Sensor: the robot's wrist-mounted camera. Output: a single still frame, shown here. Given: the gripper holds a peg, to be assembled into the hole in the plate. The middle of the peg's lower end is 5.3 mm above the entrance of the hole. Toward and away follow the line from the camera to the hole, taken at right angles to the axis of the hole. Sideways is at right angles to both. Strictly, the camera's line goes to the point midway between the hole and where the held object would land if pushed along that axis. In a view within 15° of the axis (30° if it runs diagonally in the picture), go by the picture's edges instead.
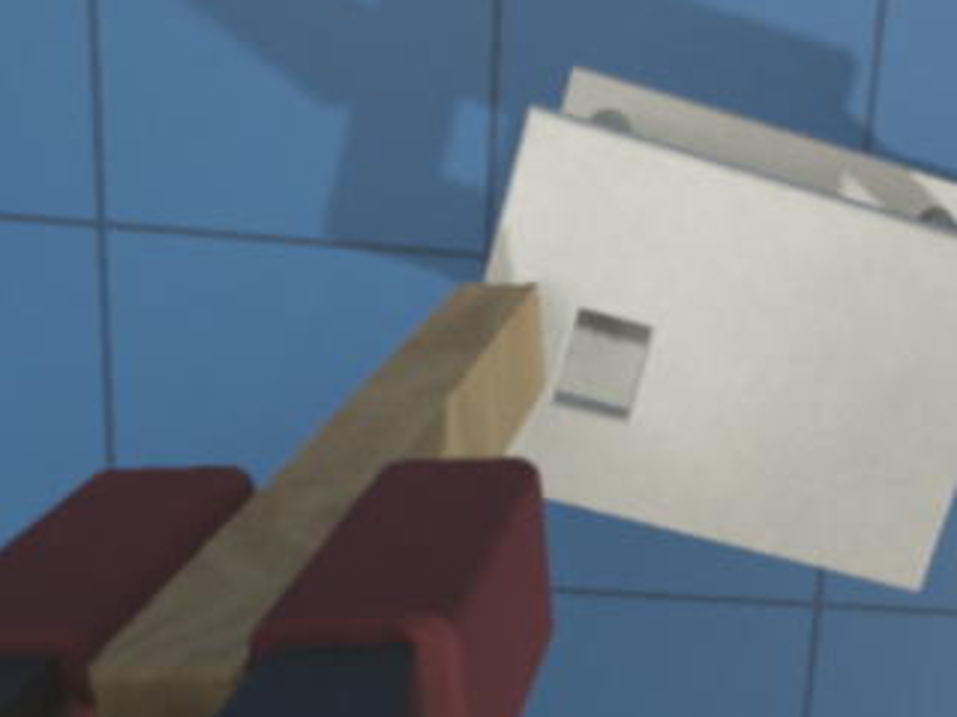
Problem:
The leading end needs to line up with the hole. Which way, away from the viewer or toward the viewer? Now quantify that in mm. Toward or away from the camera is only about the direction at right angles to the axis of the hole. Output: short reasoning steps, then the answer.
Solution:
Leading end at (504, 333), hole at (601, 365)
Gap along the axis ≈ 5.3 mm
Pushed straight in, it lands at (515, 315)
Its miss has a component of 10.8 px toward the viewer
Scale that way ≈ 9.92 px/mm
Offset = 10.8 / 9.92 = 1.1 mm
So: 1.1 mm away
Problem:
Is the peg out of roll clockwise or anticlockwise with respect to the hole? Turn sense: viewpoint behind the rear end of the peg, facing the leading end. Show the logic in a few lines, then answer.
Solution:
Across its leading end, its midline runs from (470, 334) to (538, 332)
Matched to the hole, that would run from (471, 323) to (537, 342)
So it's rolled about 19° anticlockwise
So: Anticlockwise
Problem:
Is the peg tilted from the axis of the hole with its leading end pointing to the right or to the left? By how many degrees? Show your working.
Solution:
Leading end at (504, 333)
50 mm back along its center line: (291, 613)
If it were straight, that would be at (331, 617)
The difference has a component of 38.2 px to the left
At about 18.61 px/mm, that's 38.2 / 18.61 = 2.1 mm
Its rear end leans asin(2.1 / 50) = 2° that way, so its leading end points to the right
So: 2° right
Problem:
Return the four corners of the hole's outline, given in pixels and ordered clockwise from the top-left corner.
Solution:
(577, 307), (651, 328), (624, 421), (551, 402)
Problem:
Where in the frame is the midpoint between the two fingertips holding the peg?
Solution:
(329, 556)
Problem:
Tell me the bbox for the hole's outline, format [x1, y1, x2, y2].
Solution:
[551, 307, 651, 421]
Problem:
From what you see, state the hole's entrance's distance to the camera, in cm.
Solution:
13.5 cm
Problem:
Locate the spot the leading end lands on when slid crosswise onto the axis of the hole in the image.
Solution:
(594, 384)
